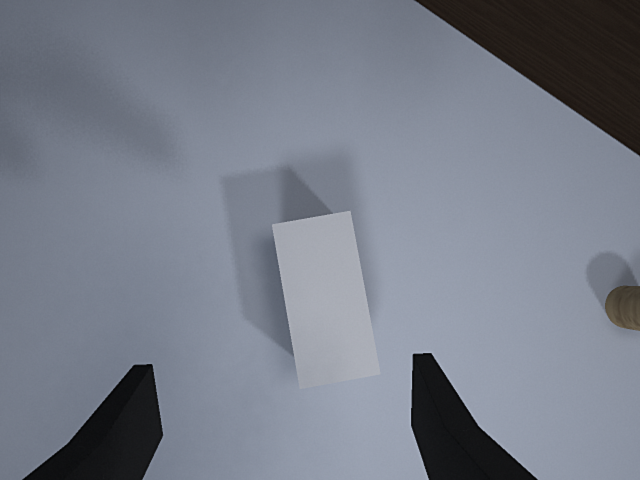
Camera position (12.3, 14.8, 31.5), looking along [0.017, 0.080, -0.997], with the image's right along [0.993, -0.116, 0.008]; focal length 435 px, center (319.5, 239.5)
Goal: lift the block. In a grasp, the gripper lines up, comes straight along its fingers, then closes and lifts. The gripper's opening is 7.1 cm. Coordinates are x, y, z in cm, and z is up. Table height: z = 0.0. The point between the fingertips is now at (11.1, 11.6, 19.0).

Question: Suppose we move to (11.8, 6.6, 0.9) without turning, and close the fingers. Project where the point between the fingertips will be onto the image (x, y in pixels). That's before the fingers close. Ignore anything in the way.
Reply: (322, 395)

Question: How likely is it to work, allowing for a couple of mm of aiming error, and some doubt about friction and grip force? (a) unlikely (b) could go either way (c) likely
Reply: a

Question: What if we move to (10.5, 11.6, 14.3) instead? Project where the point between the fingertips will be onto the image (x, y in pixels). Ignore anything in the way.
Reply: (280, 363)

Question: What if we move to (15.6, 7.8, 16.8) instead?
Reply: (441, 478)

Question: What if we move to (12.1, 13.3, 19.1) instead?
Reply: (312, 329)

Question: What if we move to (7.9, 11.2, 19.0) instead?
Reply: (173, 421)
